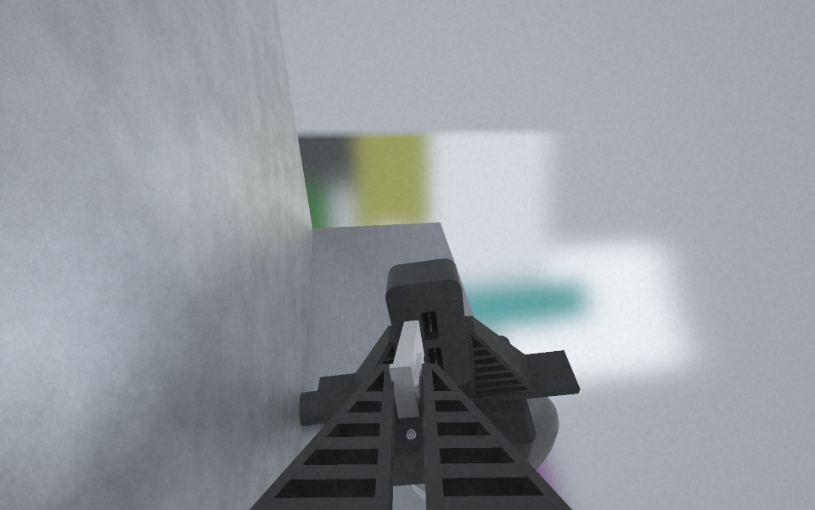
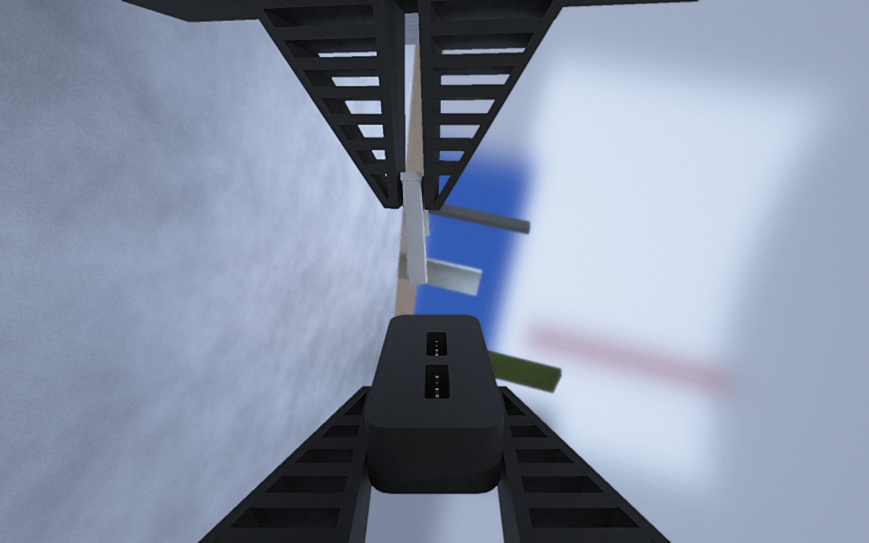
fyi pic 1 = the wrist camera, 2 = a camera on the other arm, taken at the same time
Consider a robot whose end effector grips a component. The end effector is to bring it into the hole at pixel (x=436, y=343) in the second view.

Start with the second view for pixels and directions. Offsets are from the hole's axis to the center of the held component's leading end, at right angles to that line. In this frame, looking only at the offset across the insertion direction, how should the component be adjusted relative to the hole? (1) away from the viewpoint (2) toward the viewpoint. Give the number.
2

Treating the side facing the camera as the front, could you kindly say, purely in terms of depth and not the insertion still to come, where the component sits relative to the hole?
Behind it

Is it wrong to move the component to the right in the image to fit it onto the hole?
No

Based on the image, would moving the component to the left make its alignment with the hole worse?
Yes

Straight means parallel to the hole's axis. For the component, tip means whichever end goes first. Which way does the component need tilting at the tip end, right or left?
Left

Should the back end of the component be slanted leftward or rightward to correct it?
It should be slanted rightward.

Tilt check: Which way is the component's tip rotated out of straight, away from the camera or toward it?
The tip is rotated 14° toward the camera.
